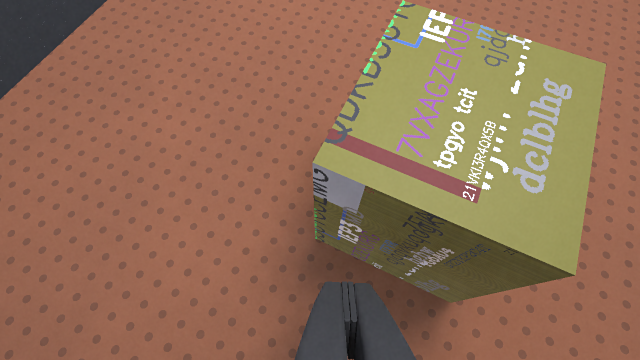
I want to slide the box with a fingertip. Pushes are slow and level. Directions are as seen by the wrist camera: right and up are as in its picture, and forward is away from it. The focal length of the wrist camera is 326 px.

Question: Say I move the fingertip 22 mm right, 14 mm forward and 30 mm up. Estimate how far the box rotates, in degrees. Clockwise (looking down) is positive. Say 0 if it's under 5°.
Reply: 0

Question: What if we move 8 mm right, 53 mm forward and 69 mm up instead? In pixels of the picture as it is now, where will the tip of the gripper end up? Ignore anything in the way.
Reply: (352, 135)

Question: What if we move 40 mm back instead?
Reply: (358, 355)

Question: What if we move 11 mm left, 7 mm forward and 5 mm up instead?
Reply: (318, 281)

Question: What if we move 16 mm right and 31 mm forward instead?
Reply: (374, 275)

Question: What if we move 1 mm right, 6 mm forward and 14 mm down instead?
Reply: (347, 328)
